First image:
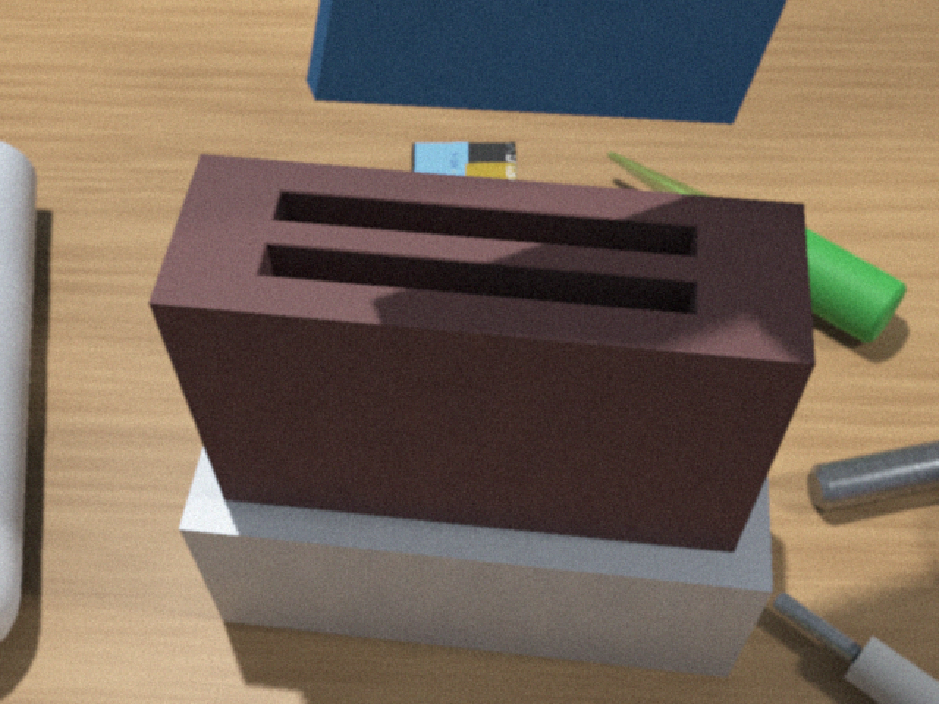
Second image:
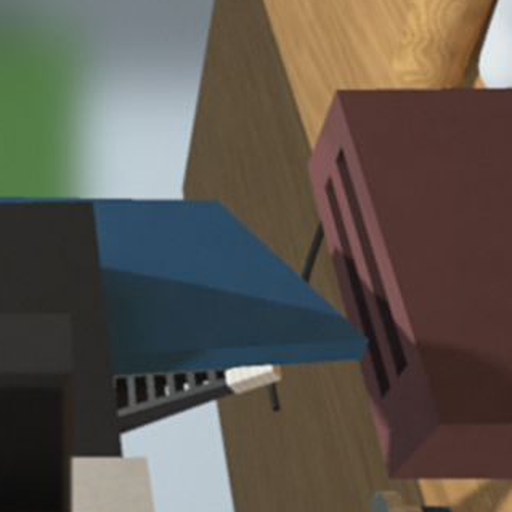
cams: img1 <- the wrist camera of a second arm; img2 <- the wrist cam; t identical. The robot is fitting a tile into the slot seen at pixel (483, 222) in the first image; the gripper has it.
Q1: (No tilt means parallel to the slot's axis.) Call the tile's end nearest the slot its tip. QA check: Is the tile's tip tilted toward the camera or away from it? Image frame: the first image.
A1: The tip is tilted 16° toward the camera.

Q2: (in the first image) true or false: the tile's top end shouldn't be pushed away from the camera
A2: true
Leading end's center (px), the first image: [534, 105]
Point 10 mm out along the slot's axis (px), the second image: [321, 252]
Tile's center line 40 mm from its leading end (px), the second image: [110, 272]
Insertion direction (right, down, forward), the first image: [0.00, 0.57, 0.82]
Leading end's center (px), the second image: [280, 269]

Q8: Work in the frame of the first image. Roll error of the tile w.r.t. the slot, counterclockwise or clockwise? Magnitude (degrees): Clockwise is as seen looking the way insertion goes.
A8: Counterclockwise, 24°

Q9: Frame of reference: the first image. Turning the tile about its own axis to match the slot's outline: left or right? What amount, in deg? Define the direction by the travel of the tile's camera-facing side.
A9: Left, 24°

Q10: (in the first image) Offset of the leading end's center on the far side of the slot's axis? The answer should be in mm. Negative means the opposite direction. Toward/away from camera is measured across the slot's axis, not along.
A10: 1.6

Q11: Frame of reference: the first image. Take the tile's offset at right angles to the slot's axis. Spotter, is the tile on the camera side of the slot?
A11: No
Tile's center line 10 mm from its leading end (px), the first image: [557, 31]
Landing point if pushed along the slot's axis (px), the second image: [376, 268]
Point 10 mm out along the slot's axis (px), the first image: [484, 172]
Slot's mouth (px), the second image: [366, 252]
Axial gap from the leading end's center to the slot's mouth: 20.5 mm
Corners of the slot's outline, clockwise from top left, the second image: [341, 146], [406, 364], [397, 377], [334, 161]
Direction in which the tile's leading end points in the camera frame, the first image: [-0.24, 0.75, 0.62]
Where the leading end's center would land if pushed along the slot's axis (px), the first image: [527, 215]

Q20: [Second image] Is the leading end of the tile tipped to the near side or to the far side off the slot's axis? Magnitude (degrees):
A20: Far side, 21°

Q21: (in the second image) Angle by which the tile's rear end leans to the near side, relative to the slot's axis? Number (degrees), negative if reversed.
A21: 21
